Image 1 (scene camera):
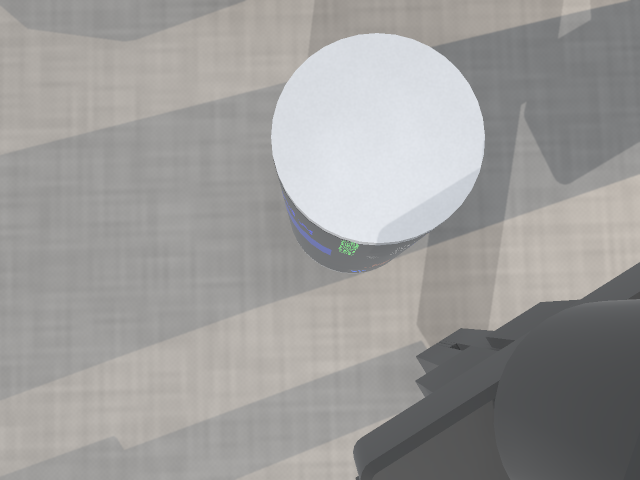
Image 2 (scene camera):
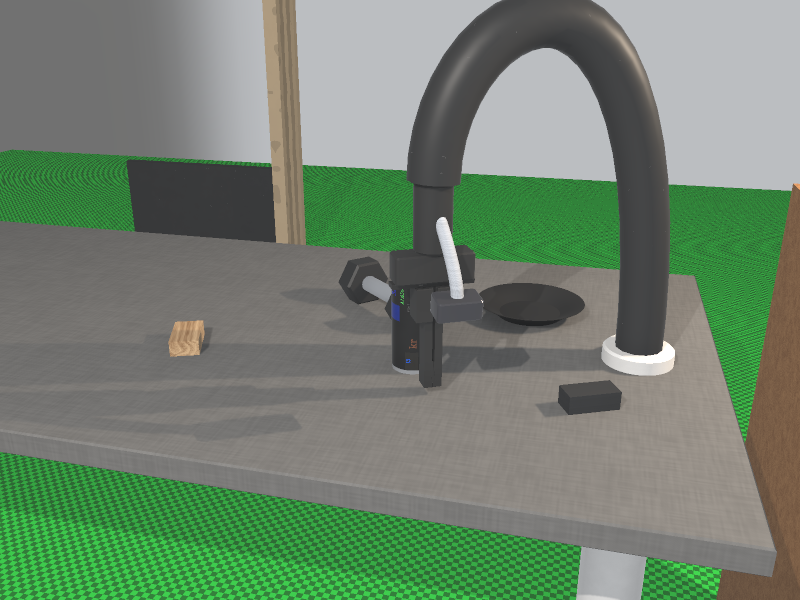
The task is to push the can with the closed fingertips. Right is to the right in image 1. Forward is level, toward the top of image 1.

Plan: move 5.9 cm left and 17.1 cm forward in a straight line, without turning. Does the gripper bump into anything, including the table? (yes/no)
yes
